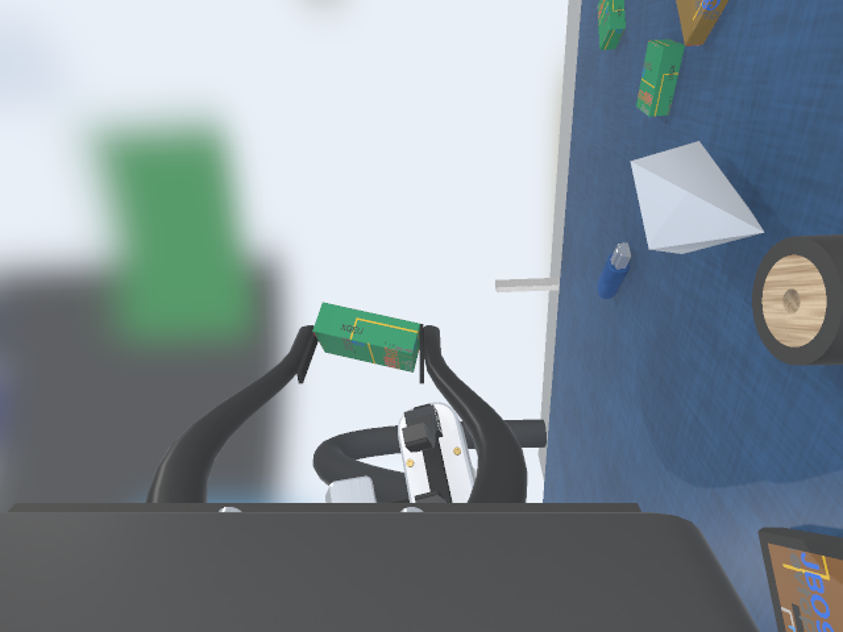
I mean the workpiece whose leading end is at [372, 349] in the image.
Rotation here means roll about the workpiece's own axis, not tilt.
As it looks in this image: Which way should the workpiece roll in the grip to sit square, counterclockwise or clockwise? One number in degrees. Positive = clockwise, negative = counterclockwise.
-13
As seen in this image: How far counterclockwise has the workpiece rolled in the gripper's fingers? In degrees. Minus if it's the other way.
-13
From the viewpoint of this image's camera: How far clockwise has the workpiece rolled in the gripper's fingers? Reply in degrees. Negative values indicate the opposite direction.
13
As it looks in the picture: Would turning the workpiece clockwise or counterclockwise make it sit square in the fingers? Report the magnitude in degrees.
13 degrees counterclockwise
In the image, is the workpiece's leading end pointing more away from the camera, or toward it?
Away
